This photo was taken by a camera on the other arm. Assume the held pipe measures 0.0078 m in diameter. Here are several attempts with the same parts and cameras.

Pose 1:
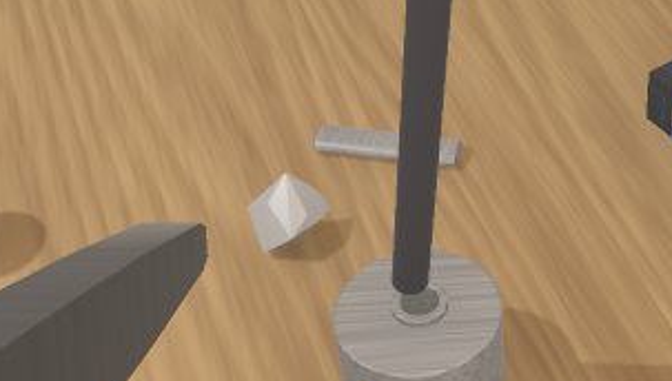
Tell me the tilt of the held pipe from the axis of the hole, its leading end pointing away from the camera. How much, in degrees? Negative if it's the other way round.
4
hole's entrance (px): x=419, y=300
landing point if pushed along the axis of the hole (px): x=413, y=307

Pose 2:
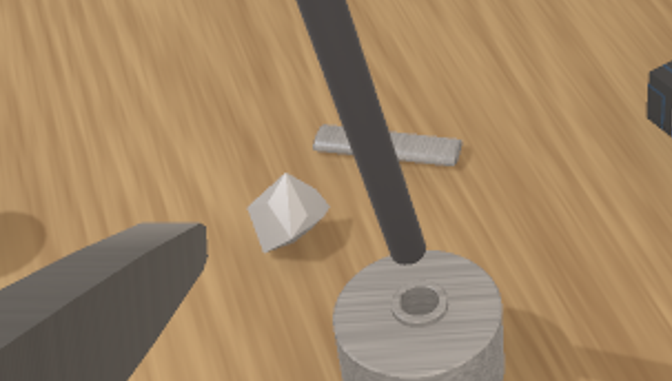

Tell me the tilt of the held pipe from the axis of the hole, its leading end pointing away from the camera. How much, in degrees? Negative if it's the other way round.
10
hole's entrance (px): x=419, y=300
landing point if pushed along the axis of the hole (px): x=412, y=287

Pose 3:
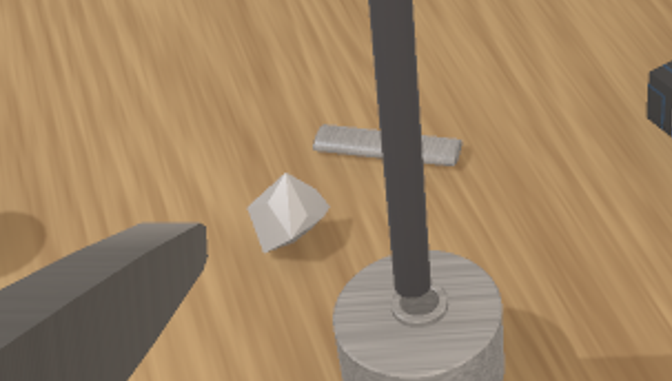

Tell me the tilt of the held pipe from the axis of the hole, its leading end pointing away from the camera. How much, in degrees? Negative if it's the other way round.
-2
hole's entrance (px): x=419, y=300
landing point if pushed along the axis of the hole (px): x=414, y=306

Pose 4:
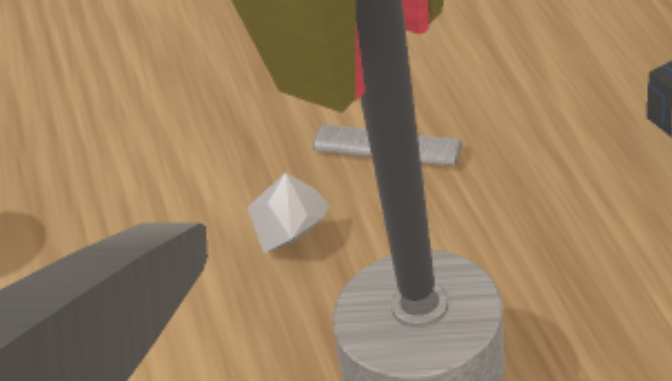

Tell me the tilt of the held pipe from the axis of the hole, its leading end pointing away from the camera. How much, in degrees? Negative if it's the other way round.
24
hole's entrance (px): x=419, y=300
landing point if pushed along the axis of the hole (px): x=419, y=315

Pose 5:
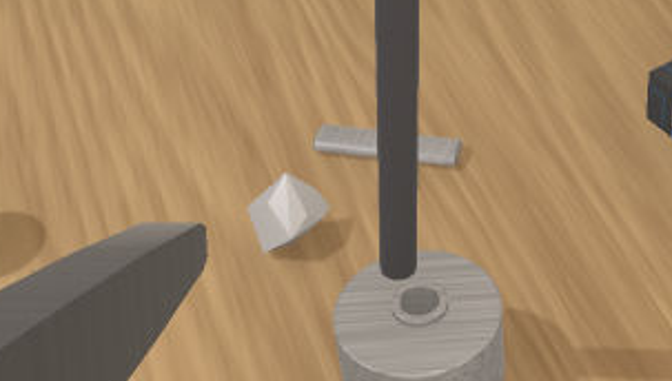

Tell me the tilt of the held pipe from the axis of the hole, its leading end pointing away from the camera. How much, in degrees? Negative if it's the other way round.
3
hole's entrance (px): x=419, y=300
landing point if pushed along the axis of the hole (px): x=401, y=293

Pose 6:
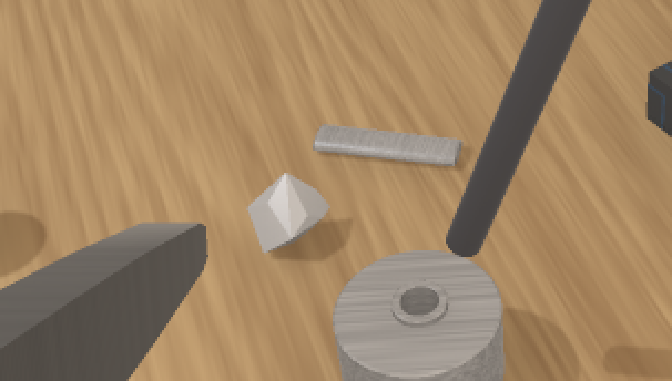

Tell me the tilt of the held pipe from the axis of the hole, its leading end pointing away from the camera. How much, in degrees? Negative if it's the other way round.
10
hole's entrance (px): x=419, y=300
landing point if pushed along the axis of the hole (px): x=467, y=293

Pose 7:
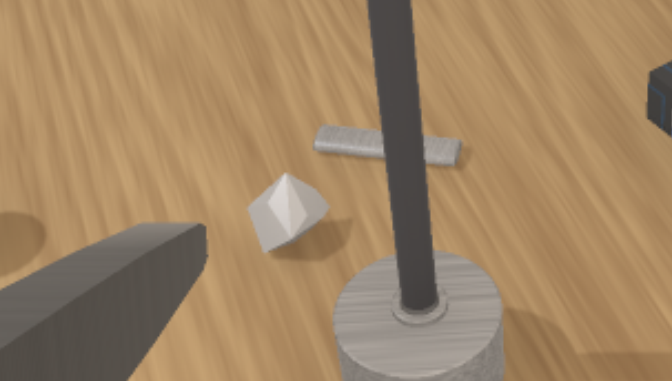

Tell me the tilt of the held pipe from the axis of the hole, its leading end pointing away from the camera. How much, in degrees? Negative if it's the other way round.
0
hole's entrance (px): x=419, y=300
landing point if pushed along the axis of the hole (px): x=419, y=300

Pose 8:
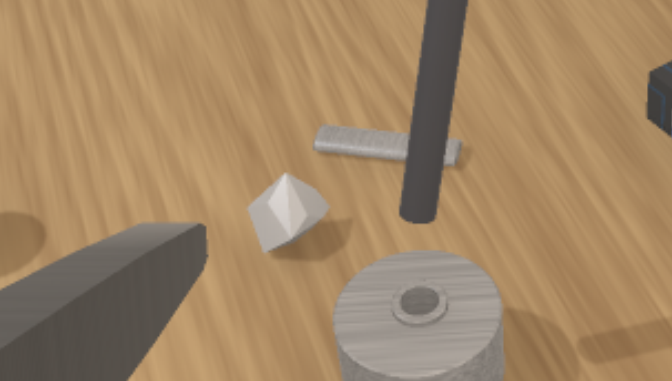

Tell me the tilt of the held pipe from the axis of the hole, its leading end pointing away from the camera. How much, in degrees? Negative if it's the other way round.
-14
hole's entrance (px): x=419, y=300
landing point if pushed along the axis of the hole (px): x=424, y=284
